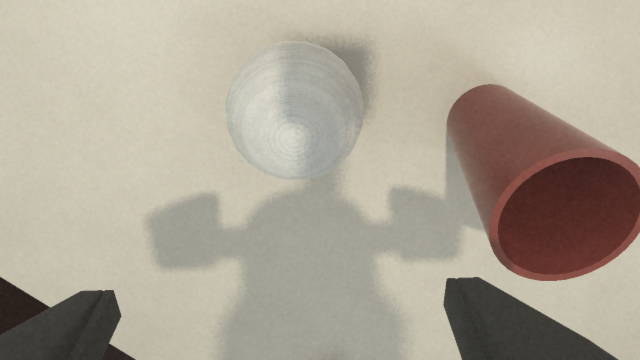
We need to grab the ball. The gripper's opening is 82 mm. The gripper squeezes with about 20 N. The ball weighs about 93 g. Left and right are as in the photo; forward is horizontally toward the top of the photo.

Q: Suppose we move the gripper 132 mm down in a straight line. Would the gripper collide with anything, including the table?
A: No.
